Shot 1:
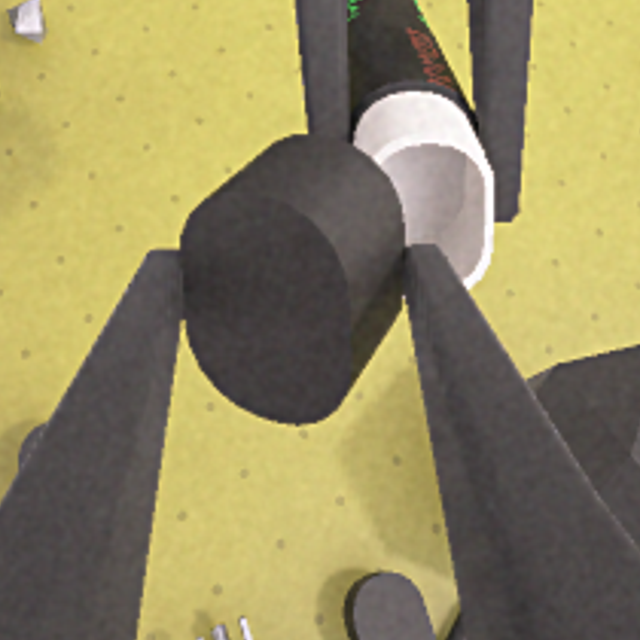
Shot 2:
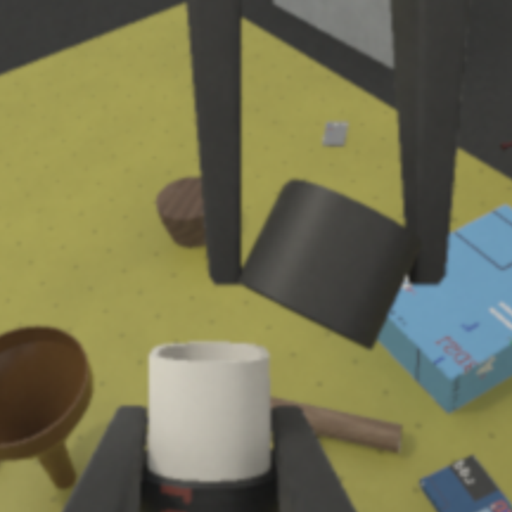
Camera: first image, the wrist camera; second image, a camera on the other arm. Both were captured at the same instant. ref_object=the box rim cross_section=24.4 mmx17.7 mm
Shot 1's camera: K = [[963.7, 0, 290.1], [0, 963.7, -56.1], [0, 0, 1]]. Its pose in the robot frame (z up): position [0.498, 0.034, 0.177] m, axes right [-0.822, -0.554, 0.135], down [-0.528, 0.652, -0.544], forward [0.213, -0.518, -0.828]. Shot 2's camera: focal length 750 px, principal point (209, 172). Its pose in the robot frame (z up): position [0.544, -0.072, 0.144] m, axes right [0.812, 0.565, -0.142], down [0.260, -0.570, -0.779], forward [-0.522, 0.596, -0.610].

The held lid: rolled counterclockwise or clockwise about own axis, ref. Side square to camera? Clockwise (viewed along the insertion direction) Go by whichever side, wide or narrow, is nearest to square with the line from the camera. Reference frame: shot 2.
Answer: Counterclockwise
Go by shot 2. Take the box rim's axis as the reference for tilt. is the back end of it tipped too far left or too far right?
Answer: right
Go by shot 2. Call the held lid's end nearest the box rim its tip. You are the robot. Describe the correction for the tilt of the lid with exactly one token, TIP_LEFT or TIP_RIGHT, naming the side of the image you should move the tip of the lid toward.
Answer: TIP_RIGHT
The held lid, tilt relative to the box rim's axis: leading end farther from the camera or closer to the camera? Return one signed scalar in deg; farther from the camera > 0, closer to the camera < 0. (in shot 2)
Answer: -3
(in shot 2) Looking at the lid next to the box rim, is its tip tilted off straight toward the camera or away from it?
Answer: Its tip is tilted off toward the camera.
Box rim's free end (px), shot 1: (427, 218)
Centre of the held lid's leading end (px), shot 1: (326, 237)
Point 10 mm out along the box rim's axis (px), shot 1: (439, 257)
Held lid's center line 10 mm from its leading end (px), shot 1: (291, 277)
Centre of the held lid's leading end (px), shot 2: (299, 314)
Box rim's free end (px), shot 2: (209, 351)
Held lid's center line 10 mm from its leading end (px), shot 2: (328, 256)
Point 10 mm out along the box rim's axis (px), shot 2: (209, 285)
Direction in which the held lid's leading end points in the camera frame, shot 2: [-0.45, 0.88, -0.12]
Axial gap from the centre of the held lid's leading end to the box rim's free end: 0.0056 m
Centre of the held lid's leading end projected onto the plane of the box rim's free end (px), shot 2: (300, 352)
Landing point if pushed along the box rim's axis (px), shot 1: (324, 217)
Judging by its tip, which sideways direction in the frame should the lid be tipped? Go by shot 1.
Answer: Left
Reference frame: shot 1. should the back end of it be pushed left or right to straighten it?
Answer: right
